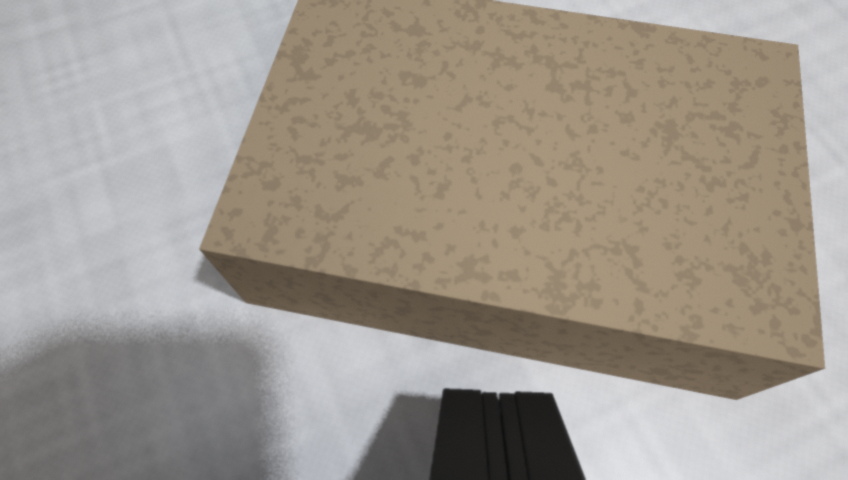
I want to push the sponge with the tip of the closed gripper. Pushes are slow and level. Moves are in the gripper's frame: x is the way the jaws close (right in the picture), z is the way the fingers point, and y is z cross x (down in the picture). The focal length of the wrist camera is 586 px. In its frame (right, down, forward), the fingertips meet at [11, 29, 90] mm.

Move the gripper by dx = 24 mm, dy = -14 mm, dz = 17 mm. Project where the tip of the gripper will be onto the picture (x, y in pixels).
[637, 297]

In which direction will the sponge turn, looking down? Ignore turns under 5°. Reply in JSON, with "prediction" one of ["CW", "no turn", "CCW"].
{"prediction": "CCW"}

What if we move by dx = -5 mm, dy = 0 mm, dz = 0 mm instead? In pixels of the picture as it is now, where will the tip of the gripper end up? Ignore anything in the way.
[460, 425]

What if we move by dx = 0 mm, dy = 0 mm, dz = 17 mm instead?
[487, 360]
